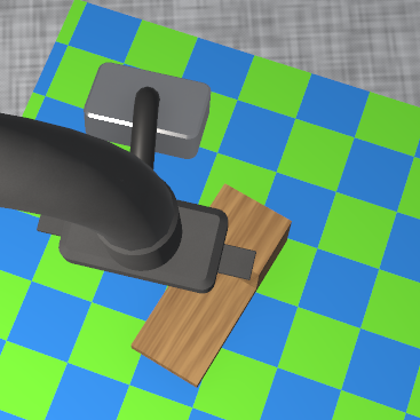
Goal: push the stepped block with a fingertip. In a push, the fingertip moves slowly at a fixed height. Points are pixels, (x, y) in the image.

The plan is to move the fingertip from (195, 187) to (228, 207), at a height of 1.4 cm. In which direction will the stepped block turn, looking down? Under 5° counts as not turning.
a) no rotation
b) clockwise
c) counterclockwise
b
